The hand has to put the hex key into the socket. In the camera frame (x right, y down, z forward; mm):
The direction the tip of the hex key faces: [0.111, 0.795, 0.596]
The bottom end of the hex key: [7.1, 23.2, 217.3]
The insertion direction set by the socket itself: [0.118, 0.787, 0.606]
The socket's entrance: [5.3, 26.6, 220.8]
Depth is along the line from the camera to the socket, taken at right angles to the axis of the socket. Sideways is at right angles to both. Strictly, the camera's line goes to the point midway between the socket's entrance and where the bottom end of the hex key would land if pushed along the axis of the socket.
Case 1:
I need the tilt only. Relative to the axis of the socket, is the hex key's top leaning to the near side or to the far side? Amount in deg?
1° to the far side
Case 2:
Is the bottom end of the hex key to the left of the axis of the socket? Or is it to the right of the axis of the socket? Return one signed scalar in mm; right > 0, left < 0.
2.3
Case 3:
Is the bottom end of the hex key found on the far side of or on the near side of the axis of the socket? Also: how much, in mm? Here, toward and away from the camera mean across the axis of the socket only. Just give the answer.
0.9 mm to the near side
